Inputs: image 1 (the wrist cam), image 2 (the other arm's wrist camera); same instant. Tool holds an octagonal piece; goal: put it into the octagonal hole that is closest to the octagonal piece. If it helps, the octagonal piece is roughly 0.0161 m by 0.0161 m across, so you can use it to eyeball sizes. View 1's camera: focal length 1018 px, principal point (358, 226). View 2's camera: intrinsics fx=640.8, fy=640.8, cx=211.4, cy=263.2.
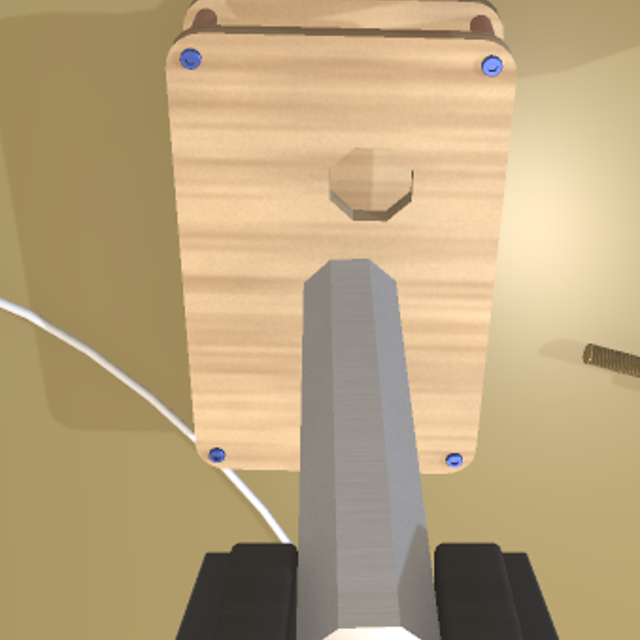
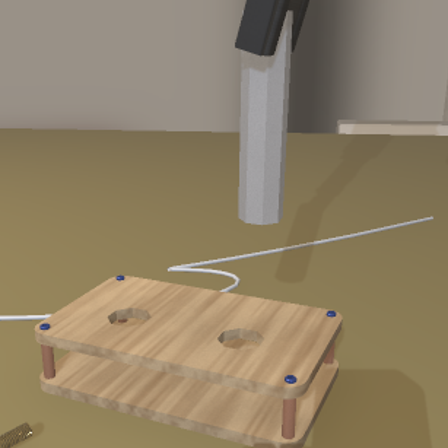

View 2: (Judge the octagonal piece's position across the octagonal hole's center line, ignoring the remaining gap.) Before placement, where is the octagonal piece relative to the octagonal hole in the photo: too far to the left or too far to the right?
It's too far to the right.
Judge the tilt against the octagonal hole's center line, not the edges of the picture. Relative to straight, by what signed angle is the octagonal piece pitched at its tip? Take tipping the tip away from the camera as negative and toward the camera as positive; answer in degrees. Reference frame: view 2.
-3°
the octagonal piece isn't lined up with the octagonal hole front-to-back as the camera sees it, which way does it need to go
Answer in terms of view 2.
forward, toward the camera
